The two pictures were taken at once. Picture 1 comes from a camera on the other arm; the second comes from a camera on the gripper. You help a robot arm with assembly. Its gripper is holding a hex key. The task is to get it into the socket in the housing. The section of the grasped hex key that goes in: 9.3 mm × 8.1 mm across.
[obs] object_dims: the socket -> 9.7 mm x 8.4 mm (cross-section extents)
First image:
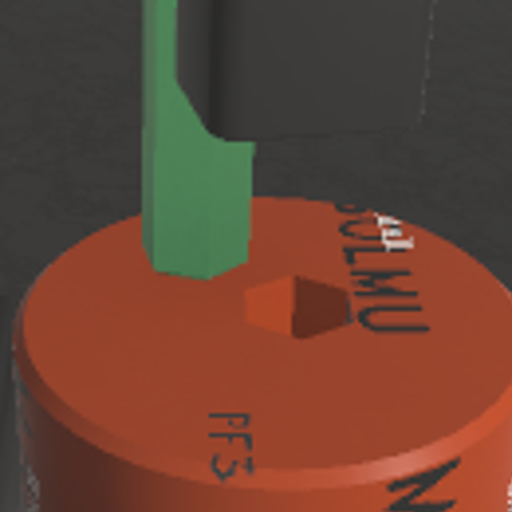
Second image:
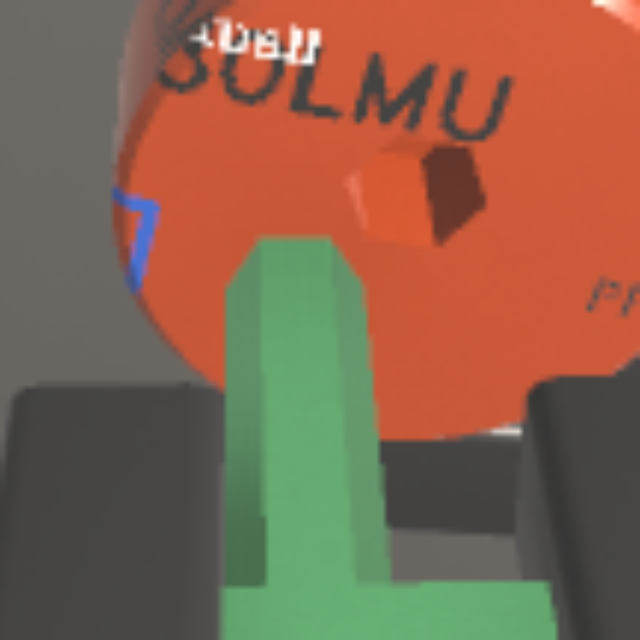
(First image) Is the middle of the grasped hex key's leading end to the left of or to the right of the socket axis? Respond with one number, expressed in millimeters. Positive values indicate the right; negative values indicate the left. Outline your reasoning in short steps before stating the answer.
Leading end at (194, 257), socket at (298, 306)
Gap along the axis ≈ 0.7 mm
Pushed straight in, it lands at (194, 265)
Its miss has a component of 104.8 px to the left
Scale that way ≈ 12.19 px/mm
Offset = 104.8 / 12.19 = 8.6 mm
So: -8.6
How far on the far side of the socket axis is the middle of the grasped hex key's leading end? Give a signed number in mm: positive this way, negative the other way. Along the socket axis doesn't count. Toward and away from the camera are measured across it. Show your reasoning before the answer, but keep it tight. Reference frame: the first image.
The first image: leading end at (194, 257), socket at (298, 306)
The second image: leading end at (294, 282), socket at (417, 193)
Let g be the gap along the axis, d the offset away from the first image's camera, and s the offset to the right in the first image
s ≈ -8.6 mm
In the first image it looks 3.6 mm out along the axis: 0.85 g + 0.53 d + 0.02 s = 3.6
In the second image it looks -9.1 mm across the axis (right is positive): -0.91 d + 0.43 s = -9.1
Solving: g = 0.7 mm, d = 5.9 mm
So: 5.9
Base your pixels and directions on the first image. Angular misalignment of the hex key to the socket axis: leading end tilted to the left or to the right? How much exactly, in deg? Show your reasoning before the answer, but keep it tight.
Leading end at (194, 257)
10 mm back along its center line: (197, 149)
If it were straight, that would be at (194, 150)
The difference has a component of 2.7 px to the right
At about 12.37 px/mm, that's 2.7 / 12.37 = 0.2 mm
Its rear end leans asin(0.2 / 10) = 1° that way, so its leading end points to the left
So: left, 1 degree
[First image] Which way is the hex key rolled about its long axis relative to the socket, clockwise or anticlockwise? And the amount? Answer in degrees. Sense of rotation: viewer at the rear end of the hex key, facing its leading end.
anticlockwise, 13 degrees
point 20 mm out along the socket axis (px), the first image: (308, 74)
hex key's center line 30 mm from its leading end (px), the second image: (308, 595)
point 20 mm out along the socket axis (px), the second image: (447, 386)
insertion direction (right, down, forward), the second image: [-0.03, -0.57, 0.82]
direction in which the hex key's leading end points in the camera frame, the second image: [-0.02, -0.55, 0.84]
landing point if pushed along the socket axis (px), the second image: (294, 275)
